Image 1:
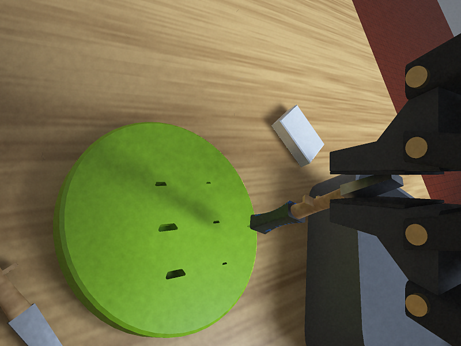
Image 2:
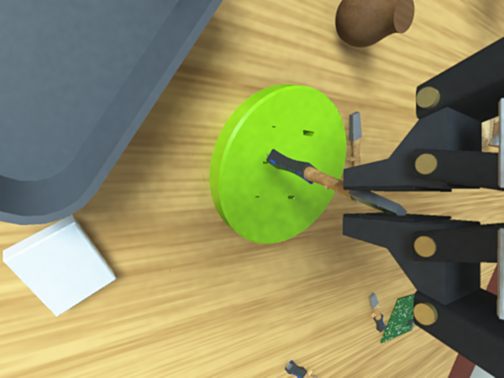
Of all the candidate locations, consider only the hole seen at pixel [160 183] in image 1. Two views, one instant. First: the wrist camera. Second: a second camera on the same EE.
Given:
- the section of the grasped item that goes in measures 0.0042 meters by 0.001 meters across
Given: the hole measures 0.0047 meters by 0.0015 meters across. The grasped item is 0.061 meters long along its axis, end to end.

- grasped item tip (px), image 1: (251, 227)
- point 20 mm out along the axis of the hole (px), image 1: (187, 165)
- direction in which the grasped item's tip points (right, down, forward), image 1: [-0.61, 0.33, 0.72]
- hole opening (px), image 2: (291, 197)
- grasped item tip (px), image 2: (268, 156)
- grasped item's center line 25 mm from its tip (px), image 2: (310, 173)
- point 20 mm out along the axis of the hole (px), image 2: (319, 212)
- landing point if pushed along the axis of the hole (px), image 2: (254, 149)
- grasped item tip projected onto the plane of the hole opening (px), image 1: (234, 232)
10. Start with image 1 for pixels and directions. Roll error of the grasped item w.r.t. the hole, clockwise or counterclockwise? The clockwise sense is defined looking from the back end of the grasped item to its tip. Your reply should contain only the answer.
clockwise
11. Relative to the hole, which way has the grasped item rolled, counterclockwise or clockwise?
clockwise
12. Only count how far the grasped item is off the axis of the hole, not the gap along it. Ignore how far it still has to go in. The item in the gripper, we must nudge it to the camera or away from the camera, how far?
To the camera, 22 mm.
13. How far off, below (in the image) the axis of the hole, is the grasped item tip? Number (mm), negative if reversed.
+30
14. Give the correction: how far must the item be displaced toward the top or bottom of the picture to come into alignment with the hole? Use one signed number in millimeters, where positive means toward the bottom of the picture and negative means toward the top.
-30 mm
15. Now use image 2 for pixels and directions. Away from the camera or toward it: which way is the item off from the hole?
toward
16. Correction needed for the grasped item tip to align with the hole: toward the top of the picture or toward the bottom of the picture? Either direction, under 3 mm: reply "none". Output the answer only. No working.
down
